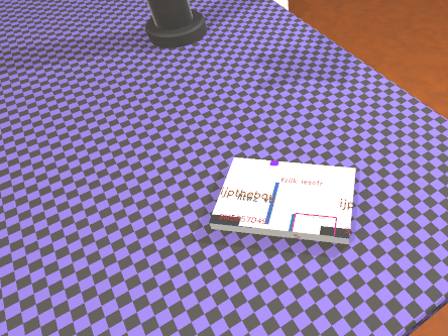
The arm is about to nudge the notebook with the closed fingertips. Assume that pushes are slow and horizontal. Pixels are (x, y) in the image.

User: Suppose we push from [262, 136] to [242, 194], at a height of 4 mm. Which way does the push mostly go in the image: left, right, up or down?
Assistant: down

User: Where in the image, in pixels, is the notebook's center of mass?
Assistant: [286, 197]

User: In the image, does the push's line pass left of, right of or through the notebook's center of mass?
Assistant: Left of it

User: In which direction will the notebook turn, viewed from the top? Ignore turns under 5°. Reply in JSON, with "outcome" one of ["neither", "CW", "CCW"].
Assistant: {"outcome": "CCW"}
